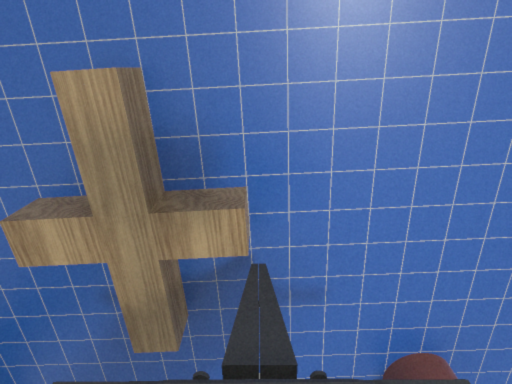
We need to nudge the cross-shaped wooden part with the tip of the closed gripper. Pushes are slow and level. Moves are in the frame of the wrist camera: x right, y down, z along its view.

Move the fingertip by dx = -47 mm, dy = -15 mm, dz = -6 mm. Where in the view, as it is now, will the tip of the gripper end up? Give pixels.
[163, 239]

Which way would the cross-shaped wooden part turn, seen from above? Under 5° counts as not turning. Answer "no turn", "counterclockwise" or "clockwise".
counterclockwise
